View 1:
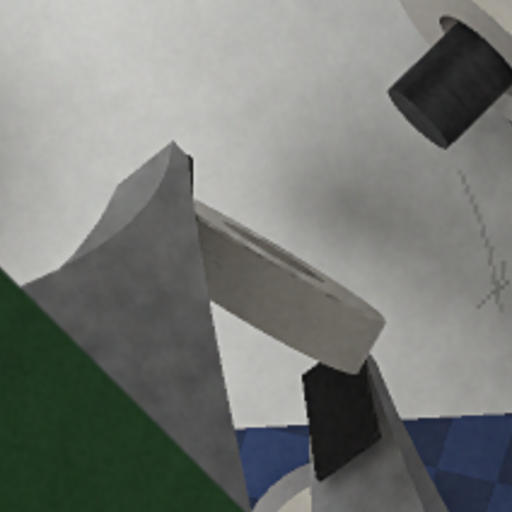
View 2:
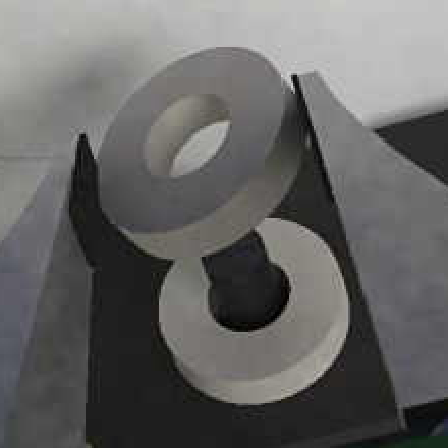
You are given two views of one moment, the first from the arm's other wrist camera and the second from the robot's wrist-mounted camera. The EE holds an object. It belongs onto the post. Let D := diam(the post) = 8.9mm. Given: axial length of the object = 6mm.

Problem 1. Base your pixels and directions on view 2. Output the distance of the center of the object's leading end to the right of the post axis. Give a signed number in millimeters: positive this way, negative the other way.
+1.6
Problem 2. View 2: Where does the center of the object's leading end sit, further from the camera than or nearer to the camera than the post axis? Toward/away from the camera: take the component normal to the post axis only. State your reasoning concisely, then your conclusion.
View 2: leading end at (211, 162), post at (232, 251)
View 1: leading end at (272, 251), post at (417, 119)
Let g be the gap along the axis, d the offset away from view 2's camera, and s the offset to the right in view 2
s ≈ 1.6 mm
In view 2 it looks 10.6 mm out along the axis: 0.64 g + 0.77 d - 0.01 s = 10.6
In view 1 it looks 19.8 mm out along the axis: 0.98 g + 0.19 d - 0.05 s = 19.8
Solving: g = 21.0 mm, d = -3.7 mm
Final answer: Nearer
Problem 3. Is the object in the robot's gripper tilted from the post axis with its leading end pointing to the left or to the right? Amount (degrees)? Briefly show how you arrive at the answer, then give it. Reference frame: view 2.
Leading end at (211, 162)
10 mm back along its center line: (167, 114)
If it were straight, that would be at (190, 105)
The difference has a component of 24.4 px to the left
At about 8.54 px/mm, that's 24.4 / 8.54 = 2.9 mm
Its back end leans asin(2.9 / 10) = 17° that way, so its leading end points to the right
Final answer: Right, 17°
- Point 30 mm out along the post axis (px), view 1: (214, 318)
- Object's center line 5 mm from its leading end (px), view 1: (248, 294)
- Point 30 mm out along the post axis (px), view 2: (172, 96)
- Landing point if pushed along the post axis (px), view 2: (251, 267)
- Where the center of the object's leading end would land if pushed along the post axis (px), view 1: (418, 109)
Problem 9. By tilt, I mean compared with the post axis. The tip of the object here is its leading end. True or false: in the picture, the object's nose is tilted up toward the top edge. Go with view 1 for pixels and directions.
True
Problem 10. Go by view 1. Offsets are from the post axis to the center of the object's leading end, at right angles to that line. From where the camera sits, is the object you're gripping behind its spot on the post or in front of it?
In front
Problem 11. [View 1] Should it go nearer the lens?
No
